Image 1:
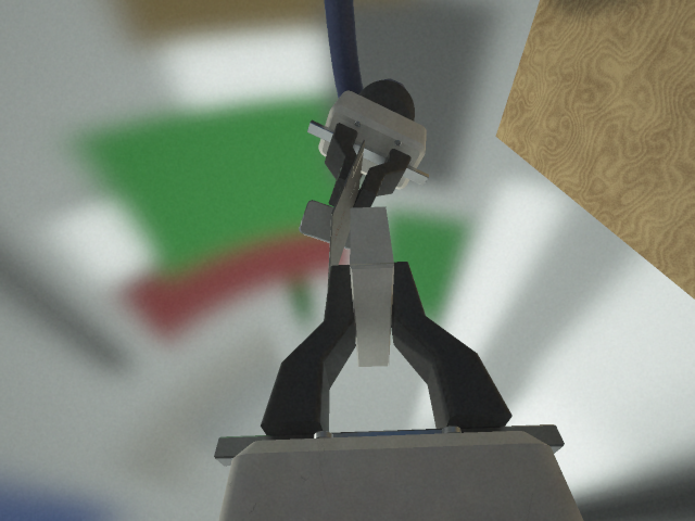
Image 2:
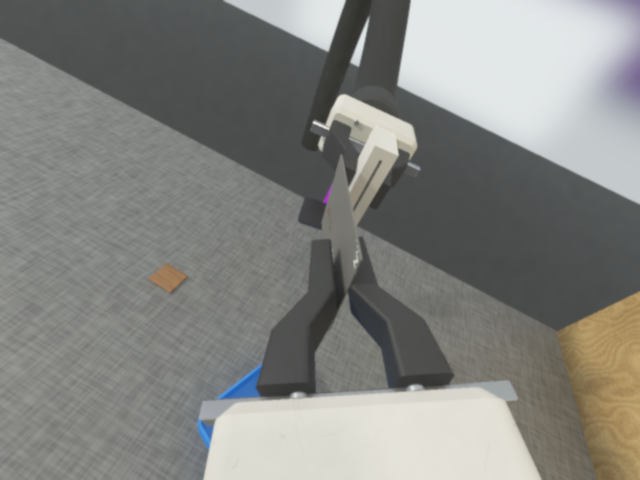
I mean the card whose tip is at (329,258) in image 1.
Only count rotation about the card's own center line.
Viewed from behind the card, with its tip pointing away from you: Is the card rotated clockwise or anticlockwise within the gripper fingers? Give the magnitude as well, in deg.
16° clockwise
